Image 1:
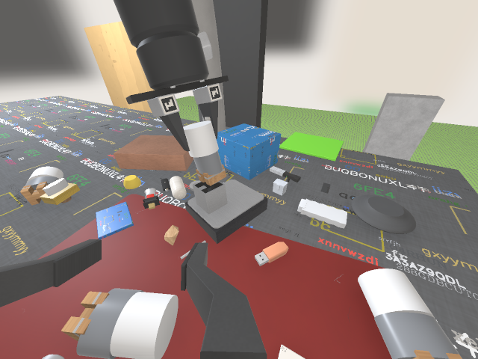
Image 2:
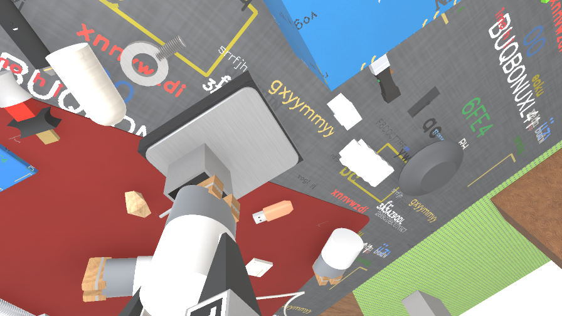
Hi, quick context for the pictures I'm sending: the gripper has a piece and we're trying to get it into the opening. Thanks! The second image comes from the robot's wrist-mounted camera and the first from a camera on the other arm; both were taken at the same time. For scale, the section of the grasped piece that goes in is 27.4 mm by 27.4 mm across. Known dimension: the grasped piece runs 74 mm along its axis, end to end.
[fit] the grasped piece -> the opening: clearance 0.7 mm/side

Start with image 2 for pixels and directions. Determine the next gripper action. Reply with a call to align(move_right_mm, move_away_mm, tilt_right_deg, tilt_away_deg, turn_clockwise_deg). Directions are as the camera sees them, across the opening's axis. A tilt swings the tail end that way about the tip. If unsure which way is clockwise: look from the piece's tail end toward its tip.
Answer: align(-7.0, 3.5, 9, 3, 0)
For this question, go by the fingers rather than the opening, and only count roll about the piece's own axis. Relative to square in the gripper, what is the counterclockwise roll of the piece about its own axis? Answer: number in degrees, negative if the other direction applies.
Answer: 0
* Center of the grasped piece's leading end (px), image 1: [213, 179]
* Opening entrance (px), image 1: [208, 184]
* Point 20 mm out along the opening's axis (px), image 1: [206, 172]
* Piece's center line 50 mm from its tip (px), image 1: [201, 144]
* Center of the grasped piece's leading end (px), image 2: [210, 198]
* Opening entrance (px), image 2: [200, 196]
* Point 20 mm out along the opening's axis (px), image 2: [199, 217]
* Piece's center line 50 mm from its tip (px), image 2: [197, 258]
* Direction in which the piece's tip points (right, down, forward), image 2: [-0.08, -0.48, 0.87]
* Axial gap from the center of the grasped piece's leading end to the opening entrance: 6.5 mm
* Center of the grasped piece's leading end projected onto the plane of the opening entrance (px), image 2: [210, 191]
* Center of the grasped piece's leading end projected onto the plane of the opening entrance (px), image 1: [213, 183]
